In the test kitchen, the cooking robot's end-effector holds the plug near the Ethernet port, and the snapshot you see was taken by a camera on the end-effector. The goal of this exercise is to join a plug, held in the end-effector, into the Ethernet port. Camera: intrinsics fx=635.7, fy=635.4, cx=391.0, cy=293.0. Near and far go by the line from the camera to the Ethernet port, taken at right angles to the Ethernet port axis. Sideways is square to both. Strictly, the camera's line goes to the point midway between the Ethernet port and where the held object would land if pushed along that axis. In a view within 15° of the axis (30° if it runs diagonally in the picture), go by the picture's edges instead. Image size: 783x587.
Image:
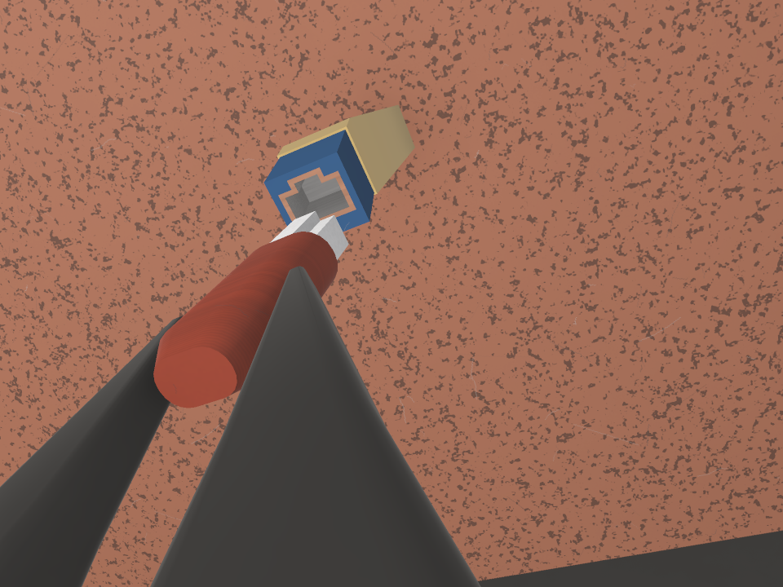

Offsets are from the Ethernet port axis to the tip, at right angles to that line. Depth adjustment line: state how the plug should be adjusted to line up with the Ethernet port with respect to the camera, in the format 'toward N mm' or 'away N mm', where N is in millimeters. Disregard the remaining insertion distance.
toward 3 mm
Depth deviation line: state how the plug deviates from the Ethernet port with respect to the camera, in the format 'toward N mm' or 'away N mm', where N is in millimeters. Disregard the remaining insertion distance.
away 3 mm
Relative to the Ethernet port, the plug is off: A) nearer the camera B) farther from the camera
B
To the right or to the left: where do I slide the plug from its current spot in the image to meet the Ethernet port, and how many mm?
To the left, 3 mm
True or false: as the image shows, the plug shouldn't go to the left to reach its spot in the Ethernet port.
False
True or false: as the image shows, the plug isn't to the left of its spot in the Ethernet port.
True
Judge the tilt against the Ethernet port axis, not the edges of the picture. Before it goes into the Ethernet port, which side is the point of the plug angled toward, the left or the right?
It's angled toward the right.
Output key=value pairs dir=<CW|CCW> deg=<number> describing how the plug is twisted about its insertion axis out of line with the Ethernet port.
dir=CCW deg=2
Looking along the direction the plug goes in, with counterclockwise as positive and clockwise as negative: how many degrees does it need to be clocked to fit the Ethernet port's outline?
-2°
